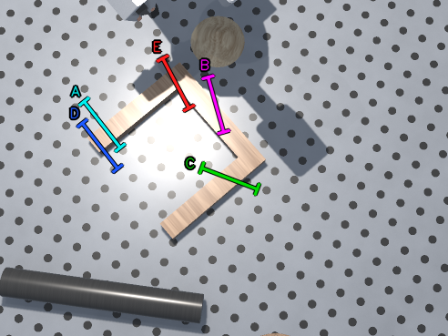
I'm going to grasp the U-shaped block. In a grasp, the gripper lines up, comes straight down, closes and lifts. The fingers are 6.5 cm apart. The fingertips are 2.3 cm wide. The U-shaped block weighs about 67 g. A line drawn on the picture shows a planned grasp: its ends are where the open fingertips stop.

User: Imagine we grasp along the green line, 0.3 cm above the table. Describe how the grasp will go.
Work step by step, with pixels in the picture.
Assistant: Open fingertips: (201, 167) and (257, 189)
Way in: clear.
The fingers overlap it by 1.1 cm from their tips.
Width at the pads: 3.5 cm
Once gripped, the pads press on it head-on.
Weight: about 67 g
Center of mass: (187, 140), 6.2 cm horizontally from the middle of where it's gripped
The pads can hold that.
Answer: It's held firmly, and lifts cleanly.
